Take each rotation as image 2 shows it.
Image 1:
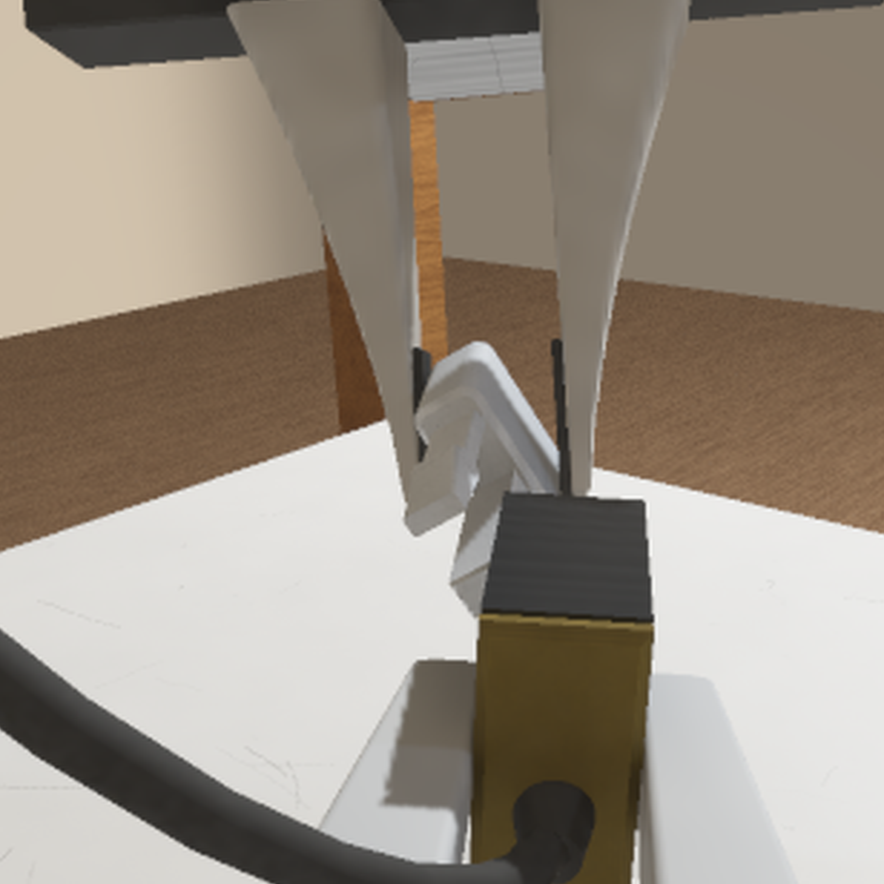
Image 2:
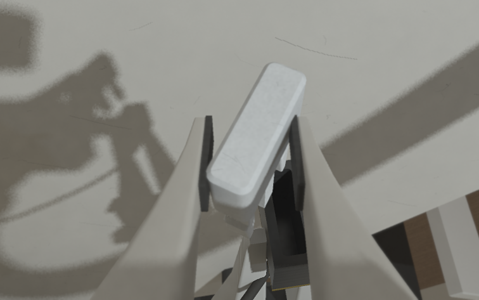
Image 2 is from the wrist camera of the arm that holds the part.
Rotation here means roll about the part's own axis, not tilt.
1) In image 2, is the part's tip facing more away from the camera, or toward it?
Away

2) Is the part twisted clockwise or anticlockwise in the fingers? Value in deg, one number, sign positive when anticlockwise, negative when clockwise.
-26

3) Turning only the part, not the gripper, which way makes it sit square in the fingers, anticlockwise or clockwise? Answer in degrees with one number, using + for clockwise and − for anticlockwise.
-26
